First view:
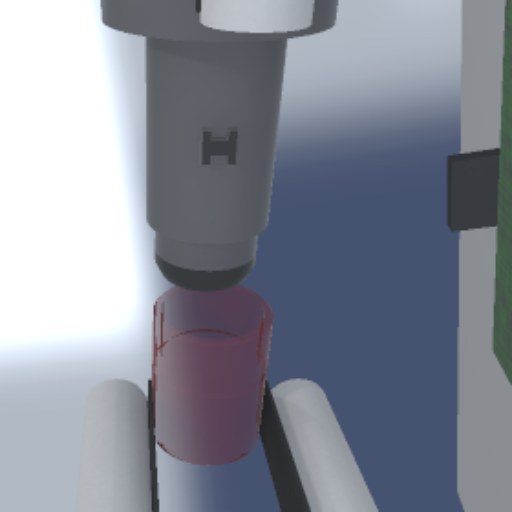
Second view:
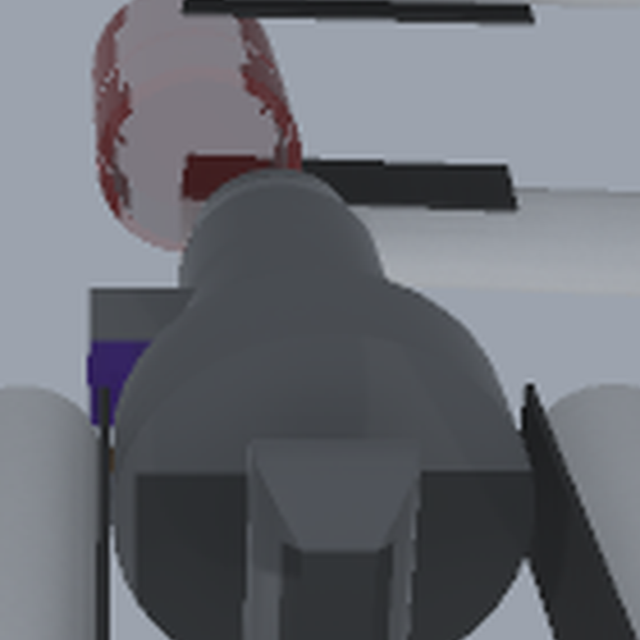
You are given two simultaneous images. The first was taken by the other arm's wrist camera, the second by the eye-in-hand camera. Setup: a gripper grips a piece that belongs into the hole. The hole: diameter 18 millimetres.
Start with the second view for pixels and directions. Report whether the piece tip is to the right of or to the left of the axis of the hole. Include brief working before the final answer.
Tip at (271, 234), hole at (200, 163)
Gap along the axis ≈ 11.3 mm
Pushed straight in, it lands at (259, 187)
Its miss has a component of 53.3 px to the right
Scale that way ≈ 9.88 px/mm
Offset = 53.3 / 9.88 = 5.4 mm
Answer: right
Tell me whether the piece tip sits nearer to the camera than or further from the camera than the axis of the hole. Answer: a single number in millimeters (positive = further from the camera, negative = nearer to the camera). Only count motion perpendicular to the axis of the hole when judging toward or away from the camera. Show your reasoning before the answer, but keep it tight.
The second view: tip at (271, 234), hole at (200, 163)
The first view: tip at (204, 270), hole at (213, 309)
Let g be the gap along the axis, d the offset away from the second view's camera, and s the offset to the right in the second view
s ≈ 5.4 mm
In the second view it looks 7.9 mm out along the axis: 0.4 g + 0.92 d - 0.03 s = 7.9
In the first view it looks 6.1 mm out along the axis: 0.85 g - 0.18 d - 0.5 s = 6.1
Solving: g = 11.2 mm, d = 3.9 mm
Answer: +3.9
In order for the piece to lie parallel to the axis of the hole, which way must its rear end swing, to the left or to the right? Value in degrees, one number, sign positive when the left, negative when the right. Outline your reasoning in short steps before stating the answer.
Tip at (271, 234)
50 mm back along its center line: (325, 535)
If it were straight, that would be at (345, 531)
The difference has a component of 20.4 px to the left
At about 13.99 px/mm, that's 20.4 / 13.99 = 1.5 mm
Its rear end leans asin(1.5 / 50) = 2° that way, so its tip points to the right
Answer: -2
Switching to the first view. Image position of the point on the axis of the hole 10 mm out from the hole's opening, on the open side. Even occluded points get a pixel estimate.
(216, 259)
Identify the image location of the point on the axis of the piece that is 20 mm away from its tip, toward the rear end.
(210, 148)
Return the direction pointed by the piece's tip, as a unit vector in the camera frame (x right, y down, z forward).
[0.01, 0.86, 0.51]
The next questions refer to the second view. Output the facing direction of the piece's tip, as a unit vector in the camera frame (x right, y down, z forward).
[0.01, -0.41, 0.91]
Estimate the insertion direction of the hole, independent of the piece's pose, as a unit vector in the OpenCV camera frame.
[-0.02, -0.40, 0.92]
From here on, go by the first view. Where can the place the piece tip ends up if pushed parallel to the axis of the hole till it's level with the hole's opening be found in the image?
(200, 329)
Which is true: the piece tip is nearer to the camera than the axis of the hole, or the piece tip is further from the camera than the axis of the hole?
nearer
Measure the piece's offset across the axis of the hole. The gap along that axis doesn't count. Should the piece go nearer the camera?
No
